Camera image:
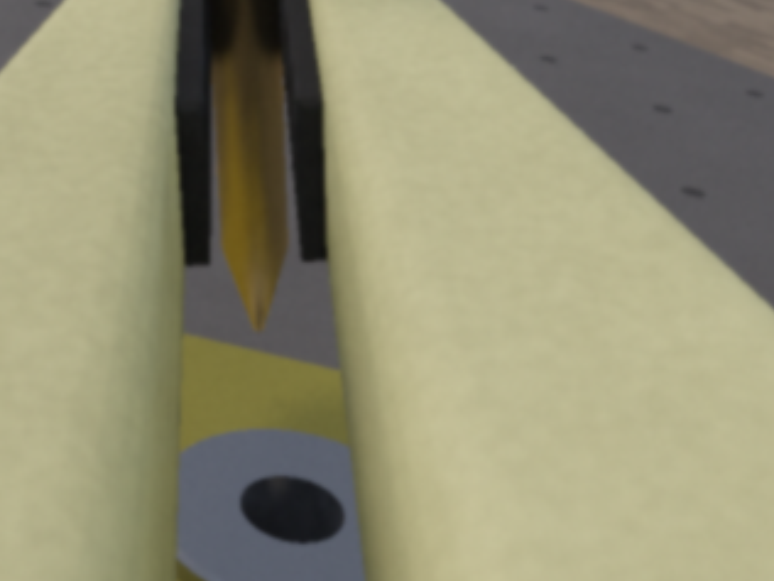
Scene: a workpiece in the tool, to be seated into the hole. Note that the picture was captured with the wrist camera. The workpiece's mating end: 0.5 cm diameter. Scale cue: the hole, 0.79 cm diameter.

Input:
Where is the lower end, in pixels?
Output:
(258, 328)
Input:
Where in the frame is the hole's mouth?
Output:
(292, 508)
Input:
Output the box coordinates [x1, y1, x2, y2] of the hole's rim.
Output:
[240, 475, 345, 543]
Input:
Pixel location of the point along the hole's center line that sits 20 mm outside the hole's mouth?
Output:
(327, 260)
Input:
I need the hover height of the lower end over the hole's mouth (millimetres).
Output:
11.8 mm
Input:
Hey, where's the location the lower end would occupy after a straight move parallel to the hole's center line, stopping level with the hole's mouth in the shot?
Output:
(240, 468)
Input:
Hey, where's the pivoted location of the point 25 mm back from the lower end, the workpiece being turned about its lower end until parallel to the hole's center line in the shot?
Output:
(300, 13)
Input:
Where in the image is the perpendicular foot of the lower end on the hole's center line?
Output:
(312, 364)
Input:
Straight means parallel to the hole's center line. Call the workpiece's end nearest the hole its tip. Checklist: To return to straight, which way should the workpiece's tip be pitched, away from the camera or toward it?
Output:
The tip should be pitched 10.2° toward the camera.
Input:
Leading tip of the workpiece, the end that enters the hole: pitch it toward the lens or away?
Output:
Toward the lens
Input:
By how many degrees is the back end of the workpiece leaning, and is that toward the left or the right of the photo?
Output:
8.1°, toward the left.
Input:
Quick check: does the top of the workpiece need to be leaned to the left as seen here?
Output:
No.
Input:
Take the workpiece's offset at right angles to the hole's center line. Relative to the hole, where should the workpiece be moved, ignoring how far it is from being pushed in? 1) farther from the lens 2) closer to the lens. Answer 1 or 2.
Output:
2
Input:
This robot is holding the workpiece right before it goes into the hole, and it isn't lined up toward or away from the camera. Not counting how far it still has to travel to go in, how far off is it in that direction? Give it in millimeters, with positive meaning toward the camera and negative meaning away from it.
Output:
-3.8 mm
